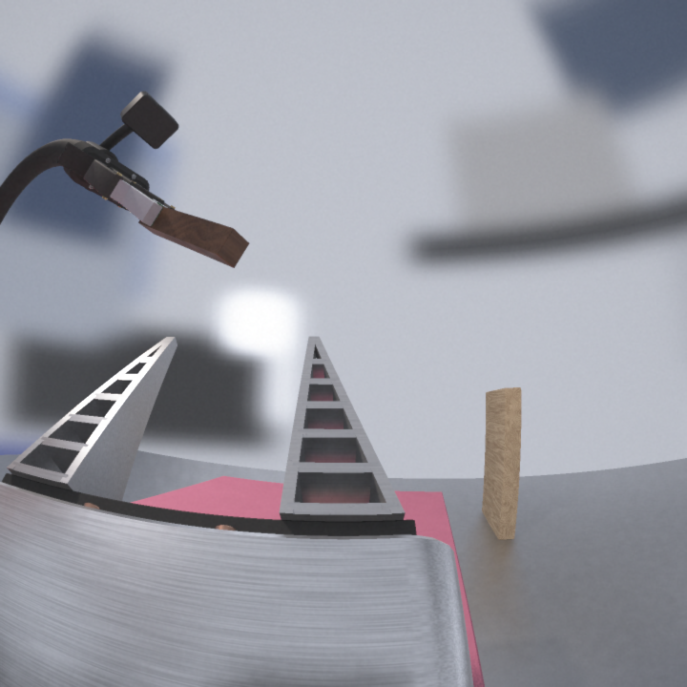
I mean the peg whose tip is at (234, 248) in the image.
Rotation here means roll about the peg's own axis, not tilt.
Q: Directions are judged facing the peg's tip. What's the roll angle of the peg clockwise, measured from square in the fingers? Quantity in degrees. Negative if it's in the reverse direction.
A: 6.5
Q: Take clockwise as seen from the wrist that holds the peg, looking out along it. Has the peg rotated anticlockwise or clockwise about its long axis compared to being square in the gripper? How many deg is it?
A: Anticlockwise, 6.5°
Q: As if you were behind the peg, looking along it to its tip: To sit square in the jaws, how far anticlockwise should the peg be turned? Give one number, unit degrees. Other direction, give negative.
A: -6.5
